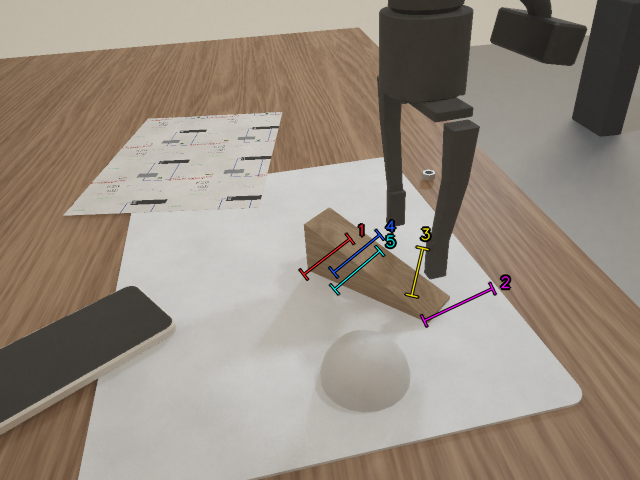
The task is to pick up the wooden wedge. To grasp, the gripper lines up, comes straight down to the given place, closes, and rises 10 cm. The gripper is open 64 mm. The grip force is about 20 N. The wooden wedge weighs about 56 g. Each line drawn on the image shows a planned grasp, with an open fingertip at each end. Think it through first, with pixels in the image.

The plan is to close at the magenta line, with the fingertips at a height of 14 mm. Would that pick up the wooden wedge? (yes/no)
Open fingertips: (424, 320) and (492, 288)
Way in: clear.
Between the pads: nothing. They close 31 mm to the side of it.
Answer: no
